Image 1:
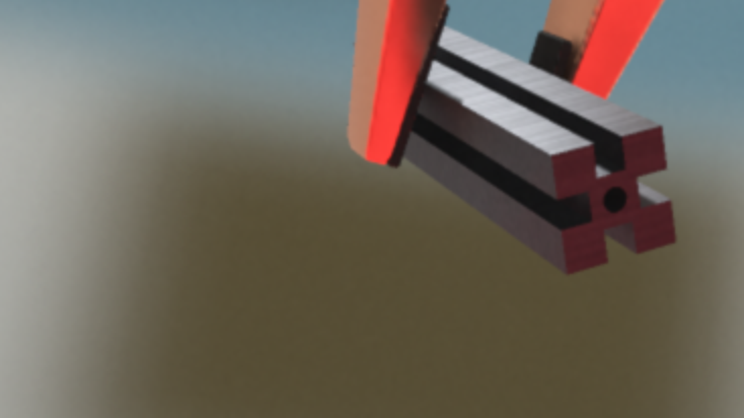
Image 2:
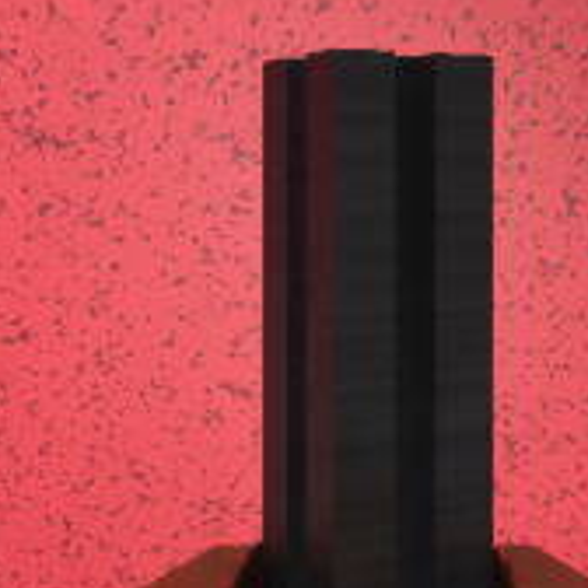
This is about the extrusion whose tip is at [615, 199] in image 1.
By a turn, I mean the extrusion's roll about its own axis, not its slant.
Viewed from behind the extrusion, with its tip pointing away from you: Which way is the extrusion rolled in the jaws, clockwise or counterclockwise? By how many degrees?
clockwise, 27°
